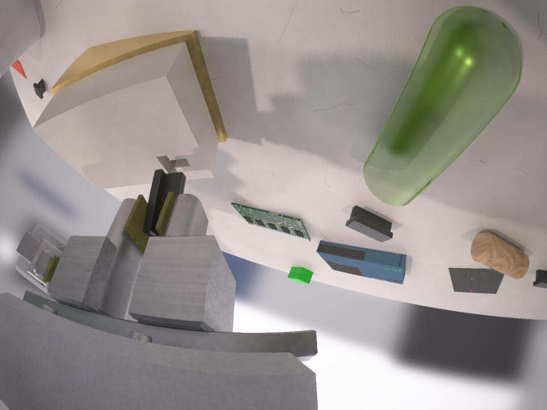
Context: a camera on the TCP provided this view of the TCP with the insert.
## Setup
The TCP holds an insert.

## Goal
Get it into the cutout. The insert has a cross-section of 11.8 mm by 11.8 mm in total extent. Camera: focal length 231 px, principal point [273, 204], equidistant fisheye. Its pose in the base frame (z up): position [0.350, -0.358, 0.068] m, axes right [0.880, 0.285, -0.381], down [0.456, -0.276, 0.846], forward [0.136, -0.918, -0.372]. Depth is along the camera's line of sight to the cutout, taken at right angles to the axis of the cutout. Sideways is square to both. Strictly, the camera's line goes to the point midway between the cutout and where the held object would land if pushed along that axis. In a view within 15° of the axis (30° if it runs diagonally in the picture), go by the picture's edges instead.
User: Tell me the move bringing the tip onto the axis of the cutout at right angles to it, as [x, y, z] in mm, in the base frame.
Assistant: [0.0, 0.0, 0.0]

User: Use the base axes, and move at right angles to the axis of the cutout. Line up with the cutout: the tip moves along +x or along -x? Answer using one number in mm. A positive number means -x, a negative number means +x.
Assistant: 0.0

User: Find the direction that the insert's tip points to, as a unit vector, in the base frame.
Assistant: [-0.39, -0.15, -0.91]

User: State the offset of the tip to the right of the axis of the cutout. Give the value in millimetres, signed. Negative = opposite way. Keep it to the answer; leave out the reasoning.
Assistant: 0.0

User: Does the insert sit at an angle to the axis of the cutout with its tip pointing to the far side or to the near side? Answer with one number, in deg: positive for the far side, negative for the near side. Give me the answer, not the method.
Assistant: 0.1

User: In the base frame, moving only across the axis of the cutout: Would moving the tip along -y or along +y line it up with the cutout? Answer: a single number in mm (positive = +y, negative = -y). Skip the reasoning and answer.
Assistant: 0.0
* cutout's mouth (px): [175, 163]
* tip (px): [172, 174]
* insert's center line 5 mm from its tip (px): [170, 184]
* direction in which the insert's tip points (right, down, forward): [-0.04, -0.91, 0.42]

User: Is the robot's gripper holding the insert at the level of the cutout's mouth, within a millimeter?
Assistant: no
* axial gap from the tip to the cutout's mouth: 5.8 mm
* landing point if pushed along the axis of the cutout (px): [174, 163]
